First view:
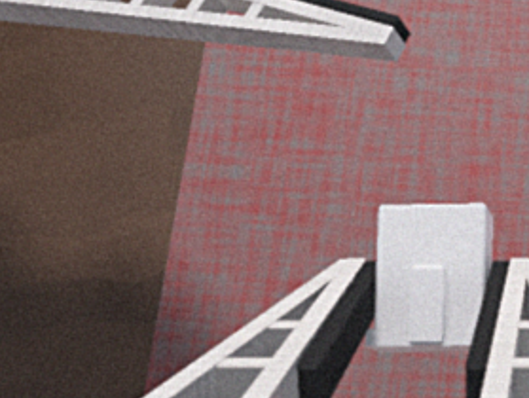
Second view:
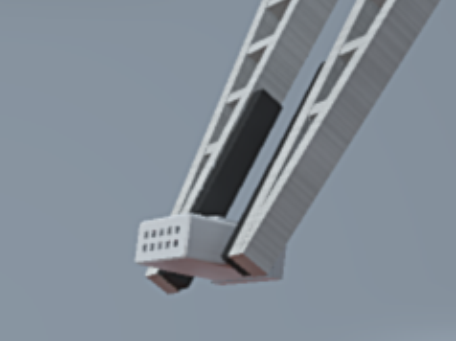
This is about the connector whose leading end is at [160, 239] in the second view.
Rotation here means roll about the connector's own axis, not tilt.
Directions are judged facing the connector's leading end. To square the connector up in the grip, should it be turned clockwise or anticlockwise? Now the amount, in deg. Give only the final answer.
4 degrees anticlockwise
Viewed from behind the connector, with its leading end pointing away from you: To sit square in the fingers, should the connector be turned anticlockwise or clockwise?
Clockwise
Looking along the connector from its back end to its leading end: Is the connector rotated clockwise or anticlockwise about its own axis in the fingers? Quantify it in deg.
4 degrees anticlockwise
